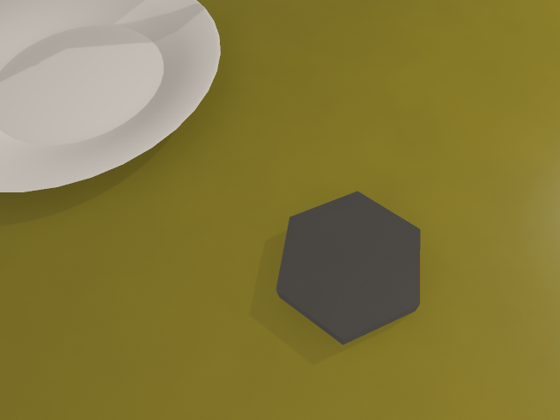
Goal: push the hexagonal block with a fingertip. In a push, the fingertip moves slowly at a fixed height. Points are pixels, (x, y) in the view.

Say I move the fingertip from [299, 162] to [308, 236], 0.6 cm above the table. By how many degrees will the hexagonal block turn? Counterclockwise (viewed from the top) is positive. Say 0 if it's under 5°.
15
